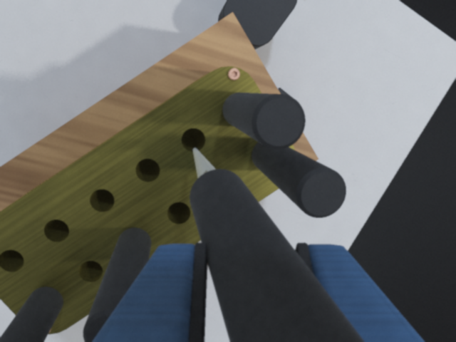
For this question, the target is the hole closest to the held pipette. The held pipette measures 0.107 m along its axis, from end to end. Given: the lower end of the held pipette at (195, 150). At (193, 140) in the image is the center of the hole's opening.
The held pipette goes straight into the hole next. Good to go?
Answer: Not yet. Tilt the held pipette's tail end 4 degrees left and 5 degrees up in the image, pivoting on its leading end. Move the held pipette 1 mm up in the image. Then guide it straight in.
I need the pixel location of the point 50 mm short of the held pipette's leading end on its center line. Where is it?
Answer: (220, 201)
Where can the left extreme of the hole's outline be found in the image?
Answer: (181, 140)
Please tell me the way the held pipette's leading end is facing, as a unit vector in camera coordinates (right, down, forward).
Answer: [-0.20, -0.28, 0.94]
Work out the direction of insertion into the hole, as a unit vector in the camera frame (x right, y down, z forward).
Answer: [-0.13, -0.21, 0.97]
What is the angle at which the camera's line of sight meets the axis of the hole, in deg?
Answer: 8 degrees
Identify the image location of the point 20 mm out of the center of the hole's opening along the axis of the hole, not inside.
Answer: (195, 147)
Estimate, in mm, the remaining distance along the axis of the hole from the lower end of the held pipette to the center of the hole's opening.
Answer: Can't tell exactly from nearly end-on: roughly 6 to 22 mm. A side view would help.
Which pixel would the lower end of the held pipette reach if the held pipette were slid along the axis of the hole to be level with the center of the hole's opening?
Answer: (192, 143)
